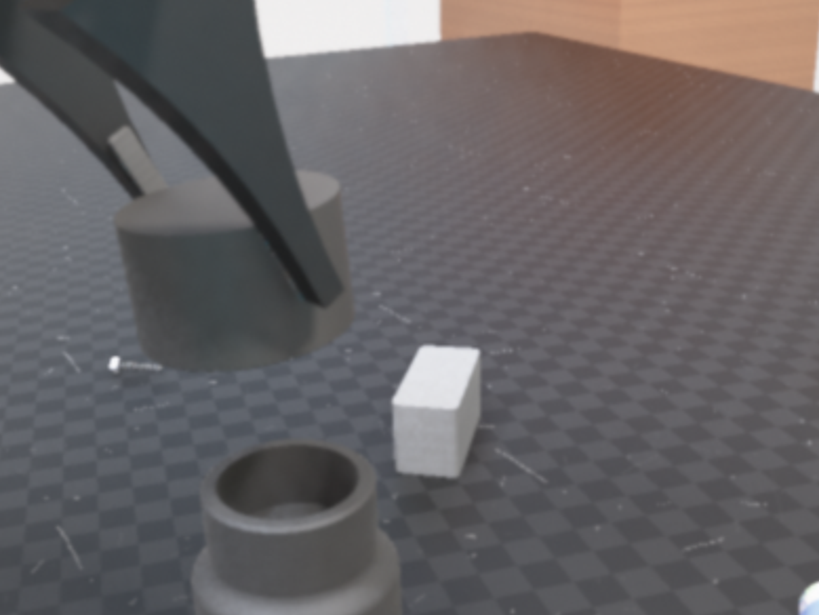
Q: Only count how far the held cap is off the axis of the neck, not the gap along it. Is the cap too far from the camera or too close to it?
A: Too close to the camera, by 3.6 mm.
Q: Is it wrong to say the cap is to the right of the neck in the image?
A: Yes
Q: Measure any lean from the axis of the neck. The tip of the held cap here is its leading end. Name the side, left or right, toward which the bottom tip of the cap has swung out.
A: right
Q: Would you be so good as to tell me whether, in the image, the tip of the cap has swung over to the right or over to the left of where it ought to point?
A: It has swung 3° over to the right.
